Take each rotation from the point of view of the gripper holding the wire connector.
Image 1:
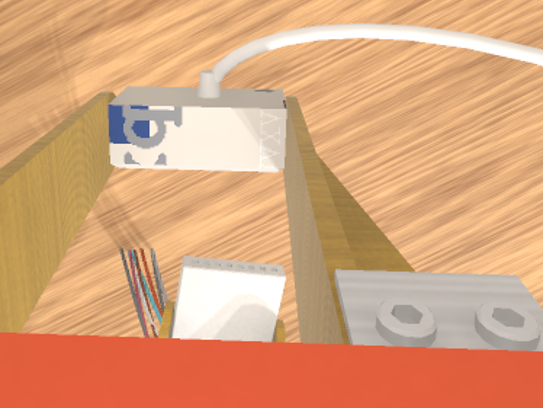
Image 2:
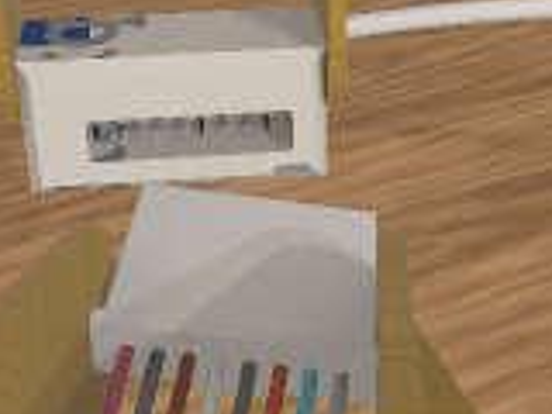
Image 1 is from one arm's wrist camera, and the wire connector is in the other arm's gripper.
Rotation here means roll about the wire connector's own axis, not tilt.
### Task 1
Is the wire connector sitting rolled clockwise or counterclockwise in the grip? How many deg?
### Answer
Clockwise, 7 degrees
